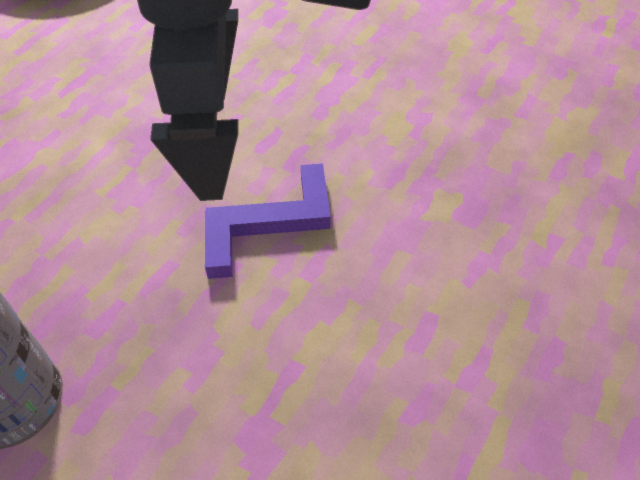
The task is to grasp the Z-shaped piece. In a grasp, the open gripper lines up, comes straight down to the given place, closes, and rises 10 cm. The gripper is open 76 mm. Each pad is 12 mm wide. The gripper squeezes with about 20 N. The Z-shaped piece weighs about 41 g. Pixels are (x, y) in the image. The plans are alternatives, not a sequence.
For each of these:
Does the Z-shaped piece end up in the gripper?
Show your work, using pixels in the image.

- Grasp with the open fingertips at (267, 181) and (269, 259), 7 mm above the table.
Way in: clear.
The fingers overlap it by 8 mm from their tips.
Width at the pads: 18 mm
Once gripped, the pads press on it head-on.
Weight: about 41 g
Center of mass: (268, 218), 0 mm horizontally from the middle of where it's gripped
The pads can hold that.
Answer: Yes

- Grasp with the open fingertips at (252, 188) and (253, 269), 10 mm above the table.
Way in: clear.
The fingers overlap it by 5 mm from their tips.
Width at the pads: 18 mm
Once gripped, the pads press on it head-on.
Weight: about 41 g
Center of mass: (268, 218), 12 mm horizontally from the middle of where it's gripped
The pads can hold that.
Answer: Yes

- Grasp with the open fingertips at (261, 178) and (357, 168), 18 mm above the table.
Way in: clear.
Between the pads: nothing. They close 3 mm short of it.
Answer: No

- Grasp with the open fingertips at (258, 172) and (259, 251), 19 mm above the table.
Way in: clear.
Between the pads: nothing. They close 4 mm short of it.
Answer: No

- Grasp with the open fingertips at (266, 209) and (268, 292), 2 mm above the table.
Way in: clear.
The fingers overlap it by 13 mm from their tips.
Width at the pads: 17 mm
Once gripped, the pads press on it head-on.
Weight: about 41 g
Center of mass: (268, 218), 1 mm horizontally from the middle of where it's gripped
The pads can hold that.
Answer: Yes
